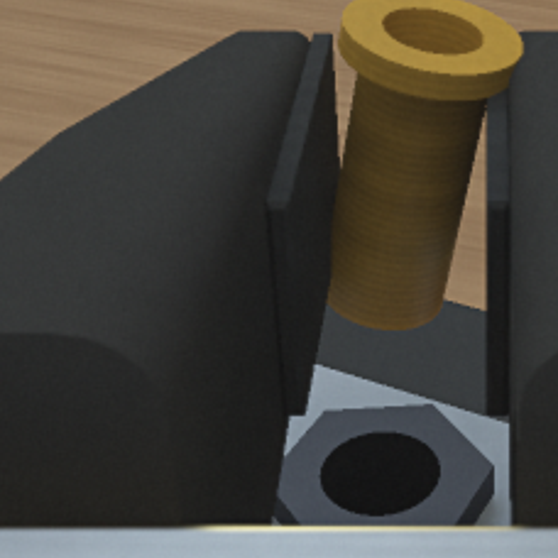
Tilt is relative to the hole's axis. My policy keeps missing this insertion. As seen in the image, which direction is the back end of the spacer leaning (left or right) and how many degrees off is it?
Right, 11 degrees
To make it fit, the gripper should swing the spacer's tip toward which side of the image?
Right
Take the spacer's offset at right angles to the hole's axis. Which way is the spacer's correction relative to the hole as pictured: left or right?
Left
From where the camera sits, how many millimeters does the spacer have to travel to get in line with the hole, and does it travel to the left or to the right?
1 mm, to the left
